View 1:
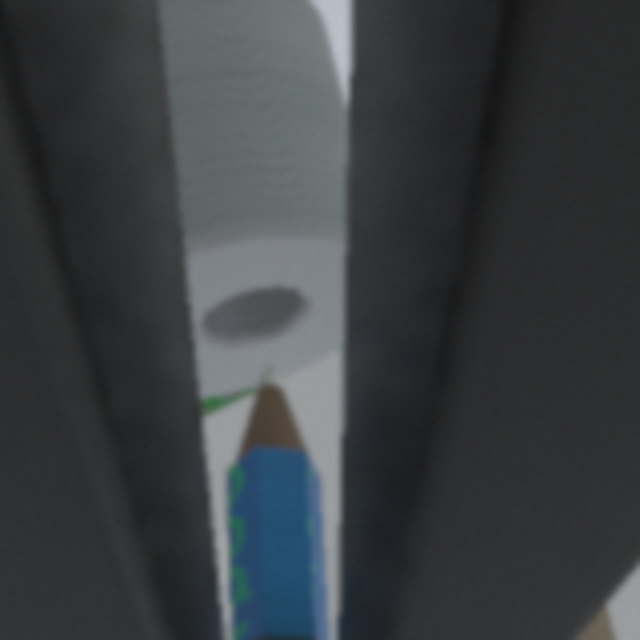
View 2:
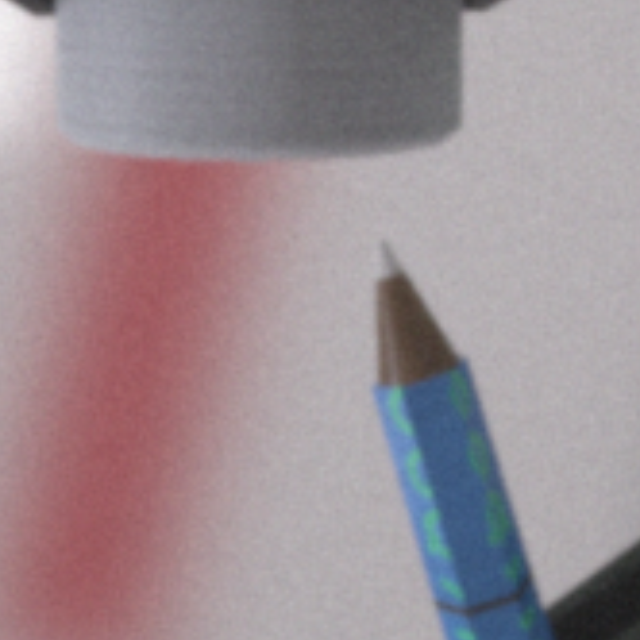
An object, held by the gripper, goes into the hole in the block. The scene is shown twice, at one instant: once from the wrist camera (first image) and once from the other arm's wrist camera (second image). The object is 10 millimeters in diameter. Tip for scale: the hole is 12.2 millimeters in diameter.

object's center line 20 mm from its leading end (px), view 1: [275, 531]
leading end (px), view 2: [380, 241]
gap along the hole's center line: 12 mm
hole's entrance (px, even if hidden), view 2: [258, 129]
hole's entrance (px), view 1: [254, 318]
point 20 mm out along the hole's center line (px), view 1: [294, 480]
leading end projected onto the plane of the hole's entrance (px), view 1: [243, 264]
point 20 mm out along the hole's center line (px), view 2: [259, 333]
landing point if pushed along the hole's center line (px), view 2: [379, 124]
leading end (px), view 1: [269, 366]
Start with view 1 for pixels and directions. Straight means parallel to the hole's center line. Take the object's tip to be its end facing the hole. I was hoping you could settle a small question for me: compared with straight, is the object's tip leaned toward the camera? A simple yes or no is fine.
No
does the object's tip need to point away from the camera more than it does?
no
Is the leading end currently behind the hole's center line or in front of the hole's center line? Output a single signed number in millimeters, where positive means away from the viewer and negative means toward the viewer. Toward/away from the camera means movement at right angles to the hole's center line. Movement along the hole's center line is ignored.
-13
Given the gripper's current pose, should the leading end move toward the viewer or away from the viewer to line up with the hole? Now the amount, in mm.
13 mm away
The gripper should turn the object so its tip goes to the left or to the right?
So the tip goes to the left.
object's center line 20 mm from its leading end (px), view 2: [439, 440]
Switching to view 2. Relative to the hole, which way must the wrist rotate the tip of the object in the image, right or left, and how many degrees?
Right, 16 degrees
